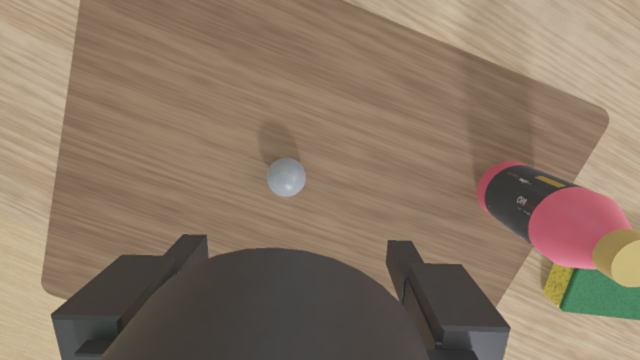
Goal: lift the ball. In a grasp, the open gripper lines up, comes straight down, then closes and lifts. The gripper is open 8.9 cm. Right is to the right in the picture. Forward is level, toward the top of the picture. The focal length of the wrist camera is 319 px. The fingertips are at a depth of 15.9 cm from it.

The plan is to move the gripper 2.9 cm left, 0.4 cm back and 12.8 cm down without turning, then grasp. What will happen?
It's held firmly, and lifts cleanly.

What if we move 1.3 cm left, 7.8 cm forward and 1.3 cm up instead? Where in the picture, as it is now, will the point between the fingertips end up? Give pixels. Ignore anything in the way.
(257, 86)

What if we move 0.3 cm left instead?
(291, 249)
